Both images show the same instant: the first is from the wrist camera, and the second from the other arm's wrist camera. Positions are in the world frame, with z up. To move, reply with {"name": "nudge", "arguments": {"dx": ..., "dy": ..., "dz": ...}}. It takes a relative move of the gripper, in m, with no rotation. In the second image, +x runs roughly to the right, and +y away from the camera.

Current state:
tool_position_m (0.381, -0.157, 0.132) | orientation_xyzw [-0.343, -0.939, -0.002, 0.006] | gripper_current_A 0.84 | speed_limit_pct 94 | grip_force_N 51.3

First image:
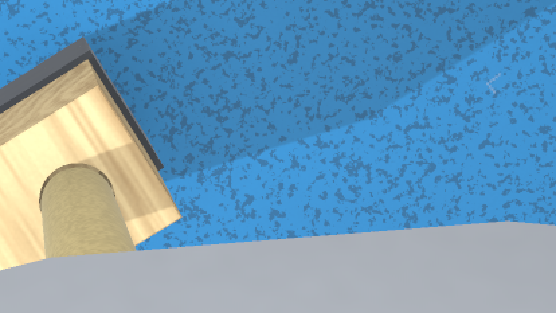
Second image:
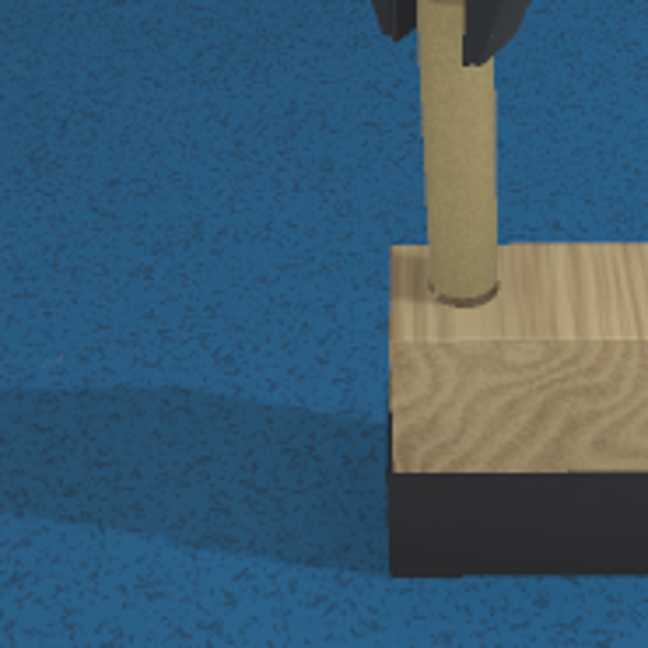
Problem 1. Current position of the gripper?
(0.381, -0.157, 0.132)
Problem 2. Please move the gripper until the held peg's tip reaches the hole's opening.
{"name": "nudge", "arguments": {"dx": 0.000, "dy": 0.000, "dz": -0.002}}
